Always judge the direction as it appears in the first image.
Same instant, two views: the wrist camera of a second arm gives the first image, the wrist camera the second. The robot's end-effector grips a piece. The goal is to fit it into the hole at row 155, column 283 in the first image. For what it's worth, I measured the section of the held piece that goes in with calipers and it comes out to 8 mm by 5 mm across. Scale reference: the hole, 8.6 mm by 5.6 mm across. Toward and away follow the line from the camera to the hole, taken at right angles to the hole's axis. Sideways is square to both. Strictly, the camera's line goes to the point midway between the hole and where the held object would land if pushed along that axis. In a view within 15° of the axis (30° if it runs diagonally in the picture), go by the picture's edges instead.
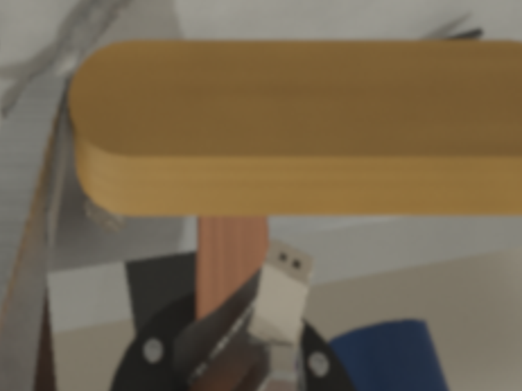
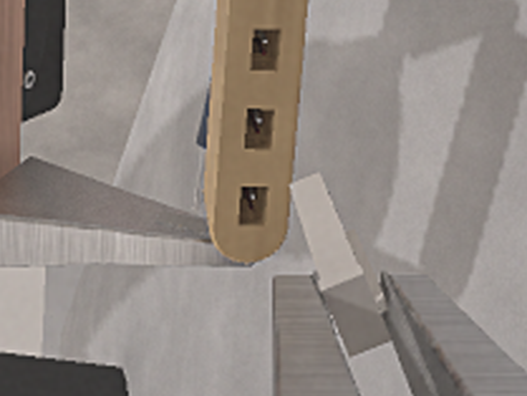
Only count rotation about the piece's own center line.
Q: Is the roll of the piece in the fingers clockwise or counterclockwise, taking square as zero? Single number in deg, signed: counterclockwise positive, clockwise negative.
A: -24
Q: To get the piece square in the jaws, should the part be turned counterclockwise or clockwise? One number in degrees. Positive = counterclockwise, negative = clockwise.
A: 24
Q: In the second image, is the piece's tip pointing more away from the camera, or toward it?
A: Away
